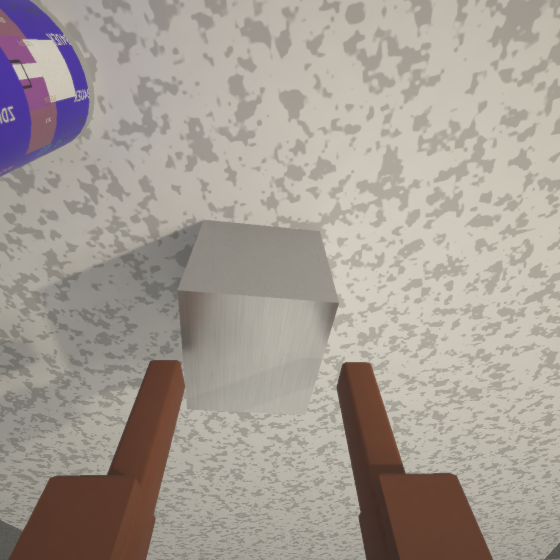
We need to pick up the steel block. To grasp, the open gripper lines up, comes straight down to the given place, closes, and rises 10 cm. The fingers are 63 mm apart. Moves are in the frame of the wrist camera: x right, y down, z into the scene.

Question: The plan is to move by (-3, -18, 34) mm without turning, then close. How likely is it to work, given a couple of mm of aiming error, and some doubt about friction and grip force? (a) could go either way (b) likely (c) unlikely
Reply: a

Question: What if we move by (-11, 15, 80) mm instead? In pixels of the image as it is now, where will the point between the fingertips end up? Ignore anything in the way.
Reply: (252, 360)

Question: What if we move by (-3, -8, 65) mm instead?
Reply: (263, 329)

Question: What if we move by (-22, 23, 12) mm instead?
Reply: (214, 417)

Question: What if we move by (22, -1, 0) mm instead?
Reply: (315, 372)

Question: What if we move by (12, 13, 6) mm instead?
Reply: (290, 399)

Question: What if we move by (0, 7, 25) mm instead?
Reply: (264, 373)

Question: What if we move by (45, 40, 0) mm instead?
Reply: (372, 471)
